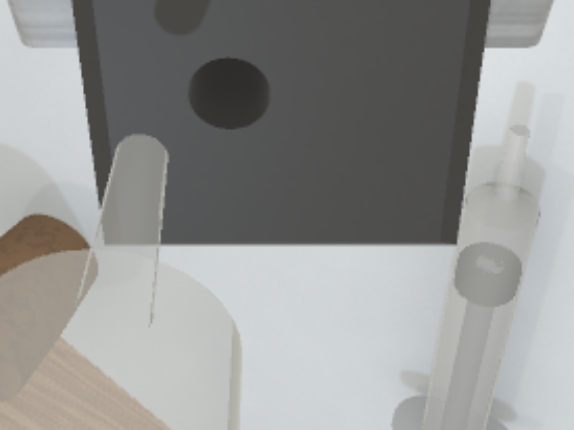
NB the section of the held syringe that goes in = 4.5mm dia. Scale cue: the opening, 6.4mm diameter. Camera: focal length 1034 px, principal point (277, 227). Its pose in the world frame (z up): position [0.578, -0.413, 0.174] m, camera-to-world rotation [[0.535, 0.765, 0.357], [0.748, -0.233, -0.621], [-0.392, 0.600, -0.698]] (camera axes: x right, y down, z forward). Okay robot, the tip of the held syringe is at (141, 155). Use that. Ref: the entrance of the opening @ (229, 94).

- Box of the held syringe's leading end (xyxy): [115, 134, 167, 176]
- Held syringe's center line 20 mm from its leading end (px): (104, 370)
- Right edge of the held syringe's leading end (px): (167, 159)
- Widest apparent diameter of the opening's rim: 83 px
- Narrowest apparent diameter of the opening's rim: 71 px
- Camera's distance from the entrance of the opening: 8.1 cm
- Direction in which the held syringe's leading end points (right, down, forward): [0.00, -0.64, 0.77]
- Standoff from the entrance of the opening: 9.8 mm
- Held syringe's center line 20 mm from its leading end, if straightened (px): (103, 366)
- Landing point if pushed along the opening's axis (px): (154, 83)
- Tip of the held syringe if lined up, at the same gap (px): (224, 167)
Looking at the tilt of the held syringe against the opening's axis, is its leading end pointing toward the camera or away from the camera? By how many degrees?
Toward, 1 deg
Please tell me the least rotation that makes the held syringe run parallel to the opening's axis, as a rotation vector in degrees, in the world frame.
[-1, -1, 0]
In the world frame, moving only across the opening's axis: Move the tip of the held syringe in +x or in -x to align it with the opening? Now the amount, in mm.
+x, 3.8 mm
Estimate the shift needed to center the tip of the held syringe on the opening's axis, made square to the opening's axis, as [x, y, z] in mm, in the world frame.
[3.8, 3.7, -2.2]
